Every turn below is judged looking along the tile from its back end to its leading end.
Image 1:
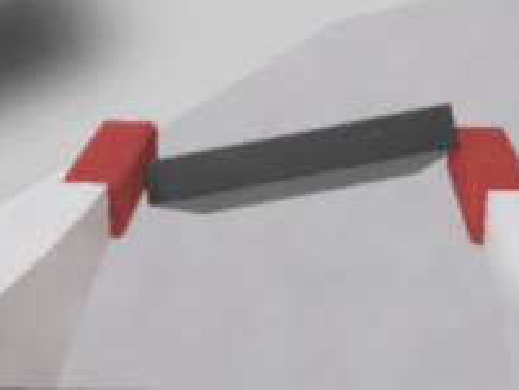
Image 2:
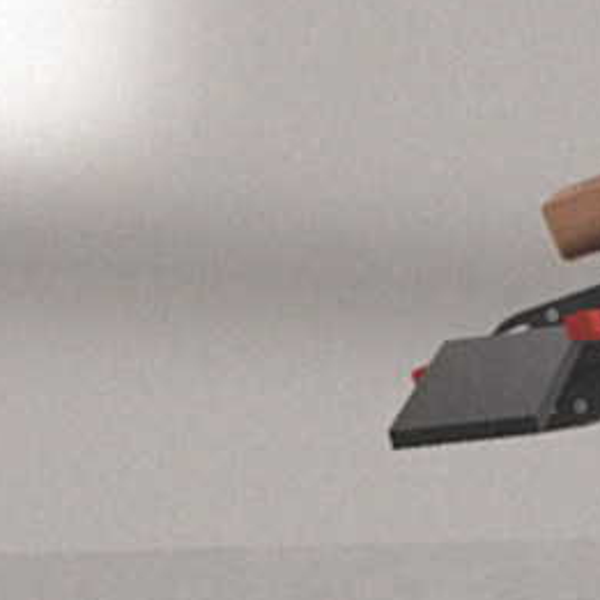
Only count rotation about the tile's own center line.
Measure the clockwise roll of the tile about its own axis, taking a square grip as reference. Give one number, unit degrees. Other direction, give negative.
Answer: -12
